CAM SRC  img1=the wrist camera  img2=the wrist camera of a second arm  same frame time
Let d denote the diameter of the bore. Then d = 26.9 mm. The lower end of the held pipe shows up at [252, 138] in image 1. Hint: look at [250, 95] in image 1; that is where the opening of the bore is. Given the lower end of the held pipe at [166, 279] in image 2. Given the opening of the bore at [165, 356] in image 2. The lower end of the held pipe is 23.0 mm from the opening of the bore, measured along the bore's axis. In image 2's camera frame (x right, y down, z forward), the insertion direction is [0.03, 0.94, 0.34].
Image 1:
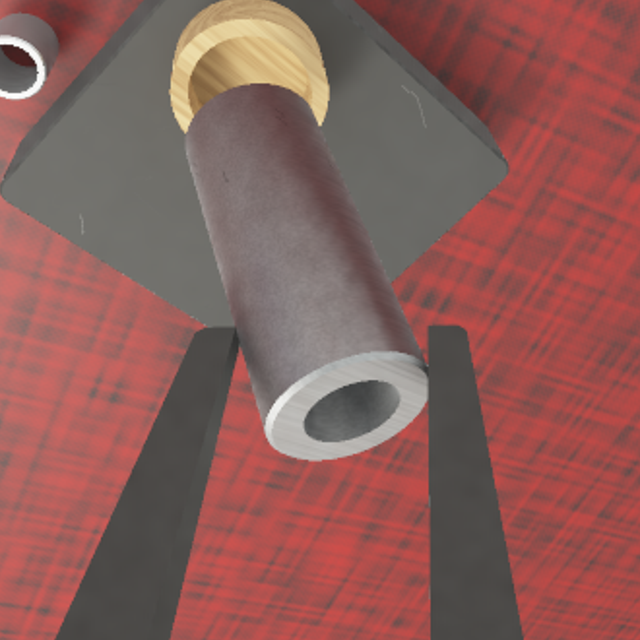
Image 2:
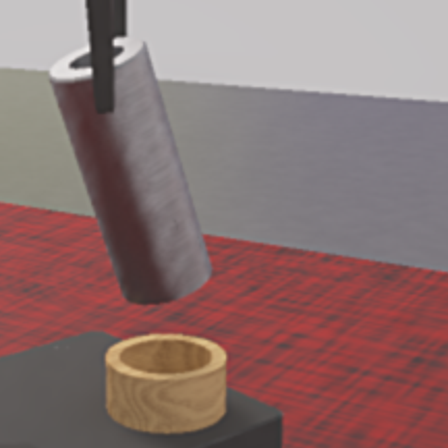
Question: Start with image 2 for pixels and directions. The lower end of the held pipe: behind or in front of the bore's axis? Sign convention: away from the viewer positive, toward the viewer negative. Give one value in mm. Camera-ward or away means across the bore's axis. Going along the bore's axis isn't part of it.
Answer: 0.0

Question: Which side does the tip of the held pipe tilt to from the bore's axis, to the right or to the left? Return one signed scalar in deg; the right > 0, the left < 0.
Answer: 15

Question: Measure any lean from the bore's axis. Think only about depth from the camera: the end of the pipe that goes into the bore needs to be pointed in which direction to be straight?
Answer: Toward the camera

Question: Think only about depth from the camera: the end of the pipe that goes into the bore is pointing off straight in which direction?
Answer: Away from the camera
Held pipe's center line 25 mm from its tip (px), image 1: [283, 223]
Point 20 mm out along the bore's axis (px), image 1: [252, 132]
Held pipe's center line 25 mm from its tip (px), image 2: [141, 201]
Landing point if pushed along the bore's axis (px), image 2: [166, 356]
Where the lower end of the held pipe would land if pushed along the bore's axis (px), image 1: [250, 94]

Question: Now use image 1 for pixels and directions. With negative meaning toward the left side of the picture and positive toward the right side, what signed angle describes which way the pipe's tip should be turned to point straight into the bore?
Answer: +11°
